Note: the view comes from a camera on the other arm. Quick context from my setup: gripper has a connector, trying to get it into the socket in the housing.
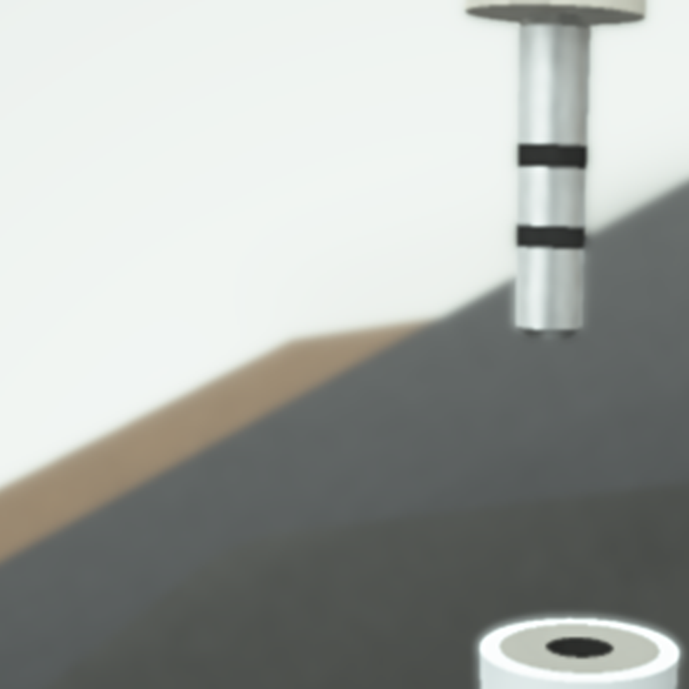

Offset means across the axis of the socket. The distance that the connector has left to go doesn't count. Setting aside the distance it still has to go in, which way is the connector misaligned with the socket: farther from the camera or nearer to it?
Farther
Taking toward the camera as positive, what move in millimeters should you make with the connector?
2 mm
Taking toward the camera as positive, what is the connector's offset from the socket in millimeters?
-2 mm
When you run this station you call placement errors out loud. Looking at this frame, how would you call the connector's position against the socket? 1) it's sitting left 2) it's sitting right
1
